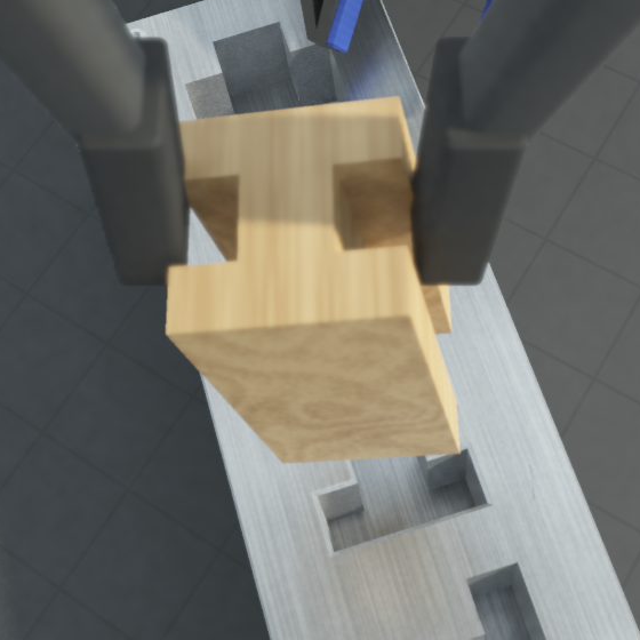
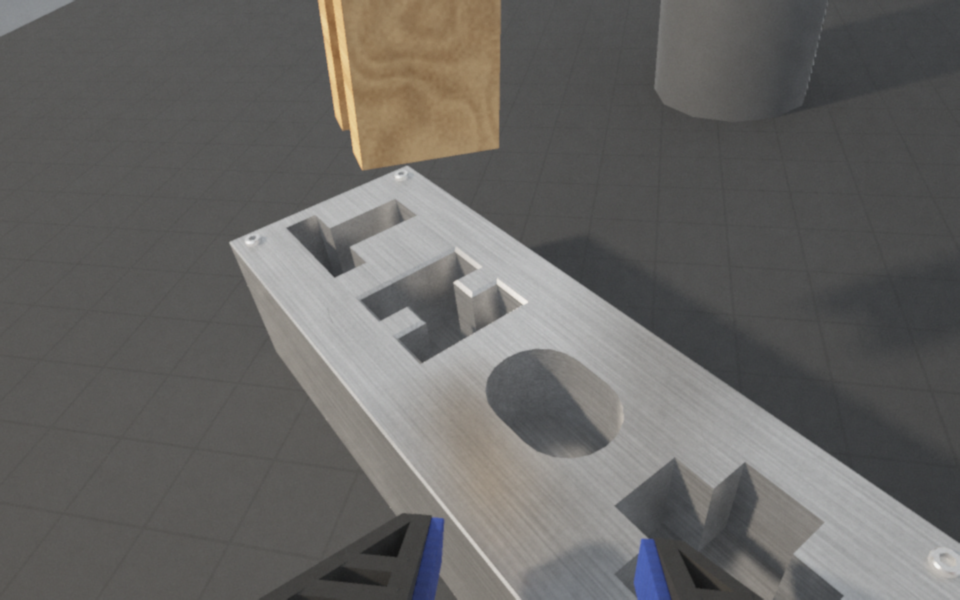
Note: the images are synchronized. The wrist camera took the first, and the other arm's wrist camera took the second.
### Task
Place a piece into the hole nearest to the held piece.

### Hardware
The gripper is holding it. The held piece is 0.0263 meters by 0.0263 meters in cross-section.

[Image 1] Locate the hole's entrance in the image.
[385, 450]

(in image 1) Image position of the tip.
[367, 372]

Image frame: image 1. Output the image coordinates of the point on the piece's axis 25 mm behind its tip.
[338, 315]

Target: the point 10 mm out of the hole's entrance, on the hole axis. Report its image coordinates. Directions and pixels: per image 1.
[383, 435]

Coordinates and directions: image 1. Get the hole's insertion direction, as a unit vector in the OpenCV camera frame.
[0.11, 0.46, 0.88]

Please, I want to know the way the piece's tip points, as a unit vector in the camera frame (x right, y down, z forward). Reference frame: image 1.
[0.21, 0.43, 0.88]

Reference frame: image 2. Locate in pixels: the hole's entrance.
[439, 299]

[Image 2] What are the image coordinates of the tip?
[413, 131]

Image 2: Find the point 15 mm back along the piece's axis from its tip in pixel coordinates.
[407, 54]

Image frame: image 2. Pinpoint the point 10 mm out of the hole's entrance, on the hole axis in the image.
[433, 267]

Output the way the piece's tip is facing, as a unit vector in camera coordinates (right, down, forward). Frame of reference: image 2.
[0.00, 0.78, 0.62]

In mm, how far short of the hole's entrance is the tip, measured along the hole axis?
44.3 mm

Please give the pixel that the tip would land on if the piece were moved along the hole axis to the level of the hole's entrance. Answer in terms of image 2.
[442, 297]

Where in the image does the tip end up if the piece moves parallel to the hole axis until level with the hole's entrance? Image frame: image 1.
[380, 452]

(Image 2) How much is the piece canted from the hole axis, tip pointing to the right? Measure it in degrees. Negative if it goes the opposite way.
-6

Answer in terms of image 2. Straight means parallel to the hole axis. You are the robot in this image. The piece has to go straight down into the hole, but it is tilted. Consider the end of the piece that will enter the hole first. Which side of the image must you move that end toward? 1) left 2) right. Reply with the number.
2

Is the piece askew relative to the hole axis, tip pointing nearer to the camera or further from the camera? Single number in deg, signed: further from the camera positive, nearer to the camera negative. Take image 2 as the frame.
-2

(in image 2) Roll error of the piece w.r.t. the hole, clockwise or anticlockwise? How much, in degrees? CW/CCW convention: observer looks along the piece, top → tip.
16° clockwise

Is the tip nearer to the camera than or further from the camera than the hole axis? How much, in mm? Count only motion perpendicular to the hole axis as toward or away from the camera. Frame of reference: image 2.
0.4 mm further

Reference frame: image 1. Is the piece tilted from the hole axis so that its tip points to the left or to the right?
right
